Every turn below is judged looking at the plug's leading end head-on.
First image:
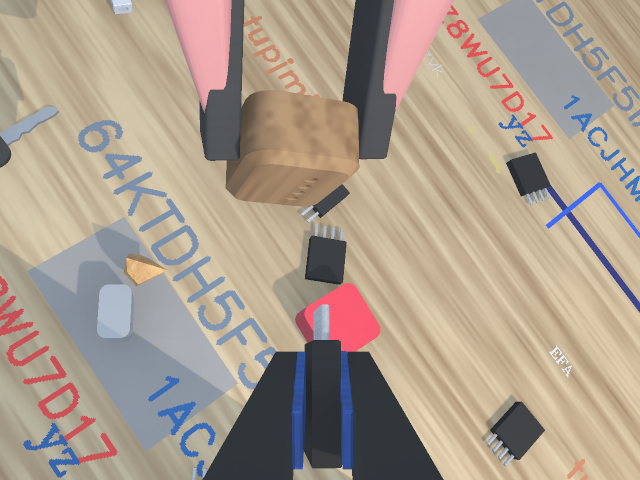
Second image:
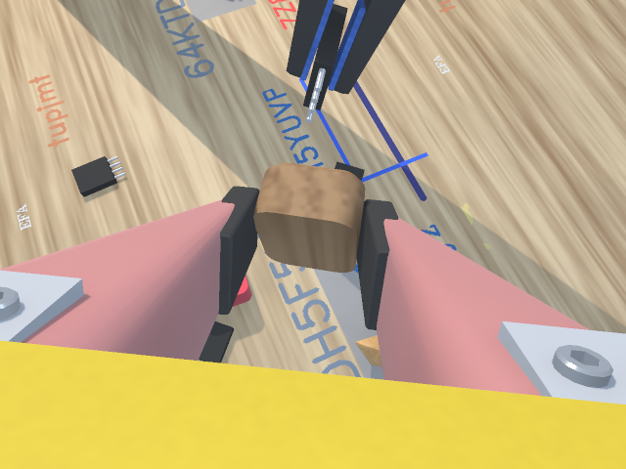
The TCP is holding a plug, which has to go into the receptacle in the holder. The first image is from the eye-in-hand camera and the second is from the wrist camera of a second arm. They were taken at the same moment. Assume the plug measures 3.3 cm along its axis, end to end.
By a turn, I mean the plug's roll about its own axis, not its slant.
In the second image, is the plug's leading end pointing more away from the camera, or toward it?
toward
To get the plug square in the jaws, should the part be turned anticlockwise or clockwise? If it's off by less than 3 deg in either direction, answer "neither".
clockwise
